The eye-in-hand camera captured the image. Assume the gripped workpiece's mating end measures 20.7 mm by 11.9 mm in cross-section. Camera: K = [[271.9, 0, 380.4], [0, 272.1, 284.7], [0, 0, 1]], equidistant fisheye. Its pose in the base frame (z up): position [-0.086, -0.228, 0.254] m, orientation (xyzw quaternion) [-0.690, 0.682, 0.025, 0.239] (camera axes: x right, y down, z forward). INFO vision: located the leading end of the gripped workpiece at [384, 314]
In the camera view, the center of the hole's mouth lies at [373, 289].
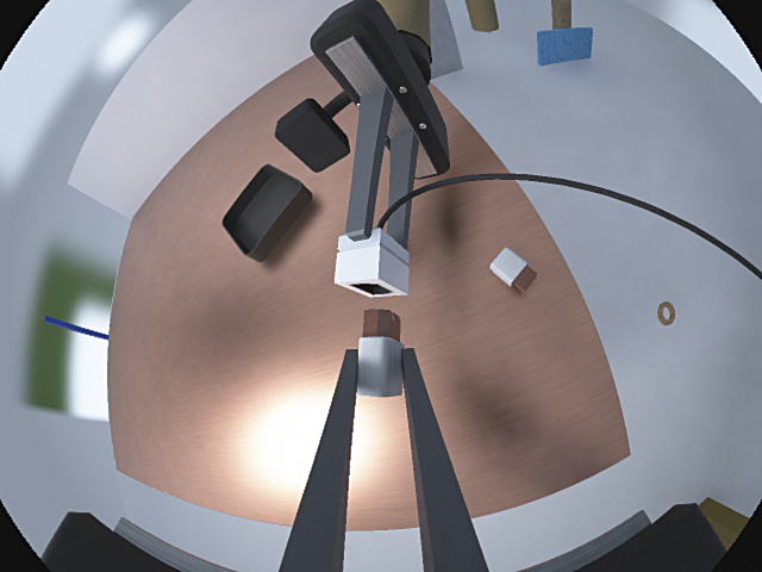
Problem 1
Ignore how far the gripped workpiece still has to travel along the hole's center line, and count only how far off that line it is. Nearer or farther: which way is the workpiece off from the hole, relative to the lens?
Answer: Farther

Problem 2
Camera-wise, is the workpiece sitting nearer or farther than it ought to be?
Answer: farther

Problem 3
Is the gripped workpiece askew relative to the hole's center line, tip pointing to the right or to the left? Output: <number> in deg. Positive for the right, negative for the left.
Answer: 0

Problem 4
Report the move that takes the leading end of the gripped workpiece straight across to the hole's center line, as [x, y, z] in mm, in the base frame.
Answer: [-0.5, 2.1, 10.5]

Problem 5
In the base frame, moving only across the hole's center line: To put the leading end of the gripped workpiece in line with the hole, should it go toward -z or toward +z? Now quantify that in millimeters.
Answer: 10.5 mm +z

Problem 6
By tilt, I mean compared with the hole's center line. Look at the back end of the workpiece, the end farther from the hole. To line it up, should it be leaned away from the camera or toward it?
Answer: Away

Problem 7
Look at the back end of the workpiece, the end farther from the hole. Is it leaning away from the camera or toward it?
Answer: Toward it

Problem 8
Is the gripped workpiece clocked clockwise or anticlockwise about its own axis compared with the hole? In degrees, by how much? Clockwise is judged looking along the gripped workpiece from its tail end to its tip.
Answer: 5 degrees clockwise

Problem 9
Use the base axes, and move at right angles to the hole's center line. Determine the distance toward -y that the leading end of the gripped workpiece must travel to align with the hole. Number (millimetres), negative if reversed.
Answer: -2.1

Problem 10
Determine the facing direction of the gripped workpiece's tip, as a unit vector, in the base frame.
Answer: [1.00, 0.03, -0.03]

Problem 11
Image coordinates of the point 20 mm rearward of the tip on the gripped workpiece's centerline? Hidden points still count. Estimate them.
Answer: [382, 354]

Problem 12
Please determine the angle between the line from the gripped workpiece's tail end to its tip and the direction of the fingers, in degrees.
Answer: 52

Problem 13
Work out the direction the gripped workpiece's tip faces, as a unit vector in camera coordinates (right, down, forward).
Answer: [0.05, -0.94, 0.33]

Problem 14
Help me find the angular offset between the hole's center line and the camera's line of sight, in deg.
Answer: 77

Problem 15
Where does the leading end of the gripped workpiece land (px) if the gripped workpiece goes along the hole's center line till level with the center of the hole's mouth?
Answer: [385, 293]

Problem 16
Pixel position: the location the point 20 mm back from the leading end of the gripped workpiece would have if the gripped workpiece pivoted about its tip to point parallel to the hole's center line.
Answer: [382, 355]

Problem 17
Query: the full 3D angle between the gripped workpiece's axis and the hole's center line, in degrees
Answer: 5
